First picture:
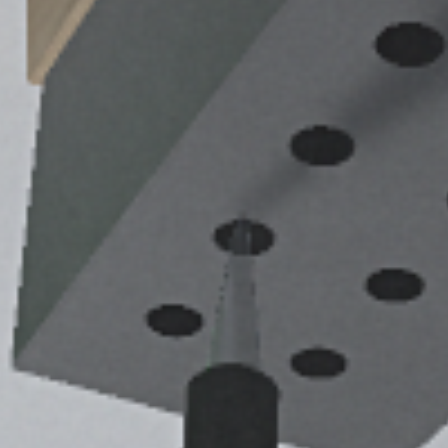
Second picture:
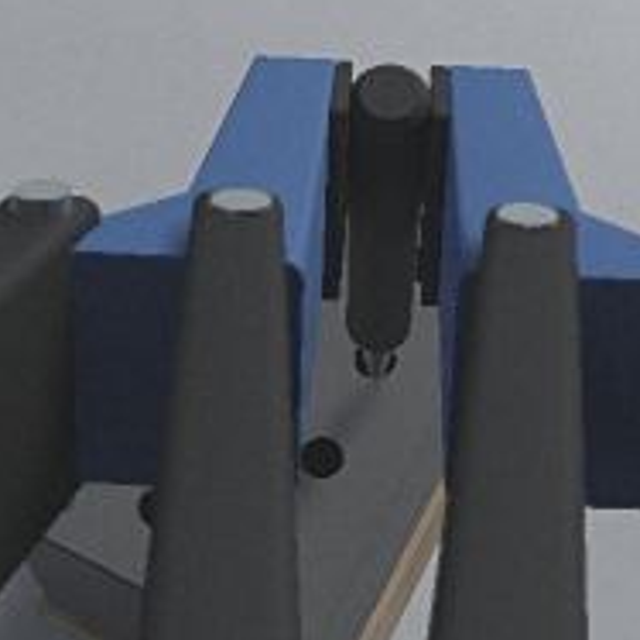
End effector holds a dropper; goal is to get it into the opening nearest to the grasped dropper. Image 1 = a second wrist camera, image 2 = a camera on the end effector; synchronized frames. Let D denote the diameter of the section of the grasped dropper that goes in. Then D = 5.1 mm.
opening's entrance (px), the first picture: (244, 238)
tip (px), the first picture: (242, 216)
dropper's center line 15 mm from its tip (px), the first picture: (234, 356)
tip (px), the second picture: (375, 383)
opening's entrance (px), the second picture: (375, 358)
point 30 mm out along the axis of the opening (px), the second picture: (379, 254)
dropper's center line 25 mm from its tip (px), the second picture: (379, 300)
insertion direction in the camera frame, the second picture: [-0.05, 0.47, 0.88]
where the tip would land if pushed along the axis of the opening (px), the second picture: (375, 384)
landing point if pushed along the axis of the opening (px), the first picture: (242, 214)
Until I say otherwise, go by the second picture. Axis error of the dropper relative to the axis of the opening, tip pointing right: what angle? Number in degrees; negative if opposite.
0.0
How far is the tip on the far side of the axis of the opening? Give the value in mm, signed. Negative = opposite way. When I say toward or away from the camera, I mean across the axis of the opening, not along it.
-4
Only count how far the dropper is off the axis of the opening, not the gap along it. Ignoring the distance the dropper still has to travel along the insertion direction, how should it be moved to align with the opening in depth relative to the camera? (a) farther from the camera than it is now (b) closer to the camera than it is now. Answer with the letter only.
a
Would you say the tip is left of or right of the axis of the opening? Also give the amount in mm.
0 mm
